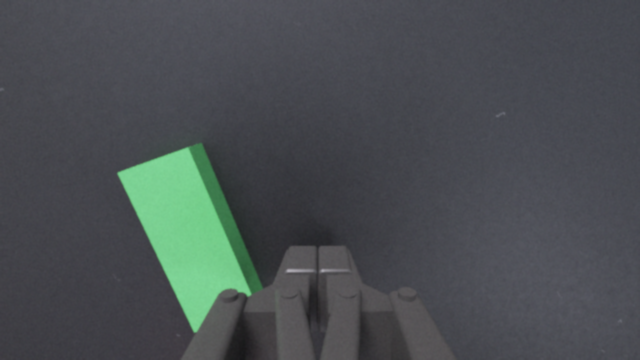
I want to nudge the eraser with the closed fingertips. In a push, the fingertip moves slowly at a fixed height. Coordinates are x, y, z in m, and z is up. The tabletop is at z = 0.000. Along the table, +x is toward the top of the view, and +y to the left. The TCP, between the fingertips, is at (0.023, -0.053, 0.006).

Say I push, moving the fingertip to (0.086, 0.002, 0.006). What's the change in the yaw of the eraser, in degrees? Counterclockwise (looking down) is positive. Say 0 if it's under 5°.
16

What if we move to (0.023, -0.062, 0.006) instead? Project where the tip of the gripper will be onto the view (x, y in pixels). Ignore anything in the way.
(344, 273)

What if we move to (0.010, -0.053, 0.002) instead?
(318, 301)
